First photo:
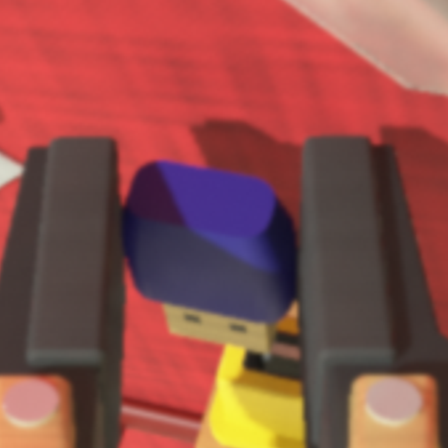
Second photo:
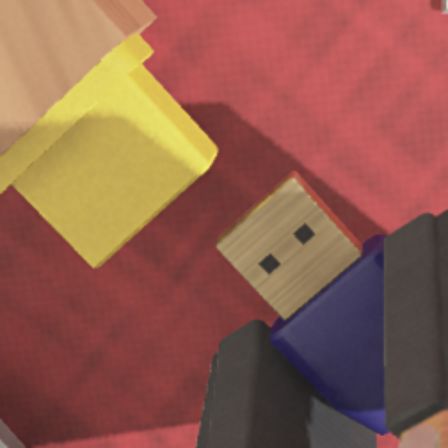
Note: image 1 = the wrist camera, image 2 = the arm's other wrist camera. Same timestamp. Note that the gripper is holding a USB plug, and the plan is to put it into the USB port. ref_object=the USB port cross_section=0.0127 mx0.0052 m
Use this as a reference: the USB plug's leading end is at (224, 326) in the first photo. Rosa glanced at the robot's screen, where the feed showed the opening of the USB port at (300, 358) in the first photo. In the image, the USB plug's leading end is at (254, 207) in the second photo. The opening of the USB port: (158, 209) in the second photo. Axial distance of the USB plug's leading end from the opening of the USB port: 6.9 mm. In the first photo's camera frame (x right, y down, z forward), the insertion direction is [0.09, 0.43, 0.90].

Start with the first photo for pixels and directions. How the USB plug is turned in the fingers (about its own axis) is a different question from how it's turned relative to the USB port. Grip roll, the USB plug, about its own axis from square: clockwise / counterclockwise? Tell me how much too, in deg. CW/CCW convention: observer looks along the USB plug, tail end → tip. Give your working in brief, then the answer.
Across its tip, its midline runs from (174, 316) to (274, 337)
Square in the fingers, that would run from (172, 328) to (276, 324)
So it's rolled about 15° clockwise
So: 15° clockwise

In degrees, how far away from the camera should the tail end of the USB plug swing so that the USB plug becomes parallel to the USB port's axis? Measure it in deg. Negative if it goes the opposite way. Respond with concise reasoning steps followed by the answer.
Tip at (224, 326)
20 mm back along its center line: (209, 245)
If it were straight, that would be at (209, 245)
The difference has a component of 0.0 px away from the camera
At about 8.56 px/mm, that's 0.0 / 8.56 = 0.0 mm
Its tail end leans asin(0.0 / 20) = 0° that way
So: 0

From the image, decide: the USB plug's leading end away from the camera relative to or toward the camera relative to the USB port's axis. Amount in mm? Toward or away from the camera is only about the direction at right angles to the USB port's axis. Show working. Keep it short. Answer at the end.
The first photo: tip at (224, 326), USB port at (300, 358)
The second photo: tip at (254, 207), USB port at (158, 209)
Let g be the gap along the axis, d the offset away from the first photo's camera, and s the offset to the right in the first photo
s ≈ -8.4 mm
In the first photo it looks 4.4 mm out along the axis: 0.4 g + 0.91 d + 0.05 s = 4.4
In the second photo it looks 7.0 mm out along the axis: 1.0 g - 0.05 d - 0.04 s = 7.0
Solving: g = 6.8 mm, d = 2.3 mm
So: 2.3 mm away

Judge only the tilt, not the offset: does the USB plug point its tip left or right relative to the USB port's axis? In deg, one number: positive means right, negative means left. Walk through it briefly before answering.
Tip at (224, 326)
20 mm back along its center line: (209, 245)
If it were straight, that would be at (209, 245)
The difference has a component of 0.0 px right
At about 9.64 px/mm, that's 0.0 / 9.64 = 0.0 mm
Its tail end leans asin(0.0 / 20) = 0° that way
So: 0
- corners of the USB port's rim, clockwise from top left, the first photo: (254, 327), (358, 350), (348, 390), (243, 366)
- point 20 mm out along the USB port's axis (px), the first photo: (294, 283)
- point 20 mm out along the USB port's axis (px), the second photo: (277, 335)
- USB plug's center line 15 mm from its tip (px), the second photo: (341, 302)
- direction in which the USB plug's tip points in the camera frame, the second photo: [-0.66, -0.70, -0.27]
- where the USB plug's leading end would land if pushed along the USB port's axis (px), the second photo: (212, 161)
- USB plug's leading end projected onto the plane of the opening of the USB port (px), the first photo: (228, 350)
